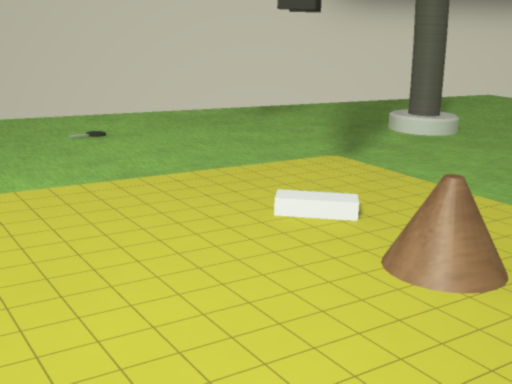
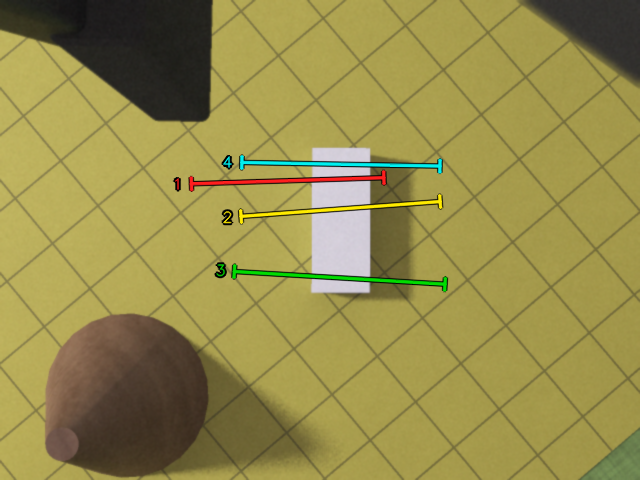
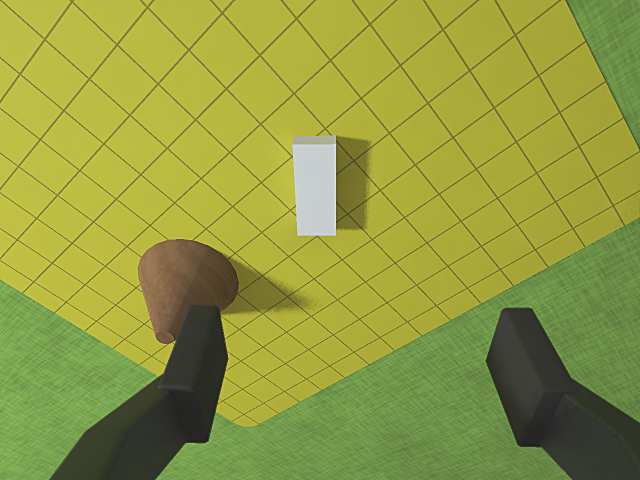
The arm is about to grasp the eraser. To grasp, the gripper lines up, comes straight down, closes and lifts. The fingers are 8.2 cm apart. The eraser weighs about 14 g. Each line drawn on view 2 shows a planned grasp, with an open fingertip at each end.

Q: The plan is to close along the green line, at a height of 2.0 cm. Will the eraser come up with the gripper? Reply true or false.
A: false
